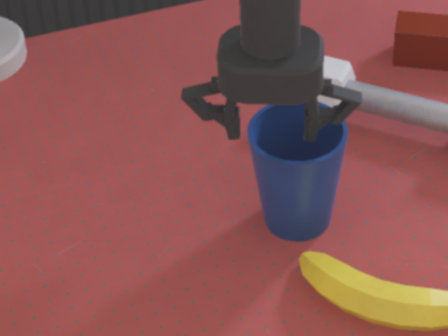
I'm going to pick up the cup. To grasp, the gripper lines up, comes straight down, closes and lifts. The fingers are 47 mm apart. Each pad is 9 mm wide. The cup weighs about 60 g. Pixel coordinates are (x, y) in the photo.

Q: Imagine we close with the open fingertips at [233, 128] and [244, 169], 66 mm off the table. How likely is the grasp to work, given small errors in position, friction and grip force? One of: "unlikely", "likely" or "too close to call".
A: unlikely
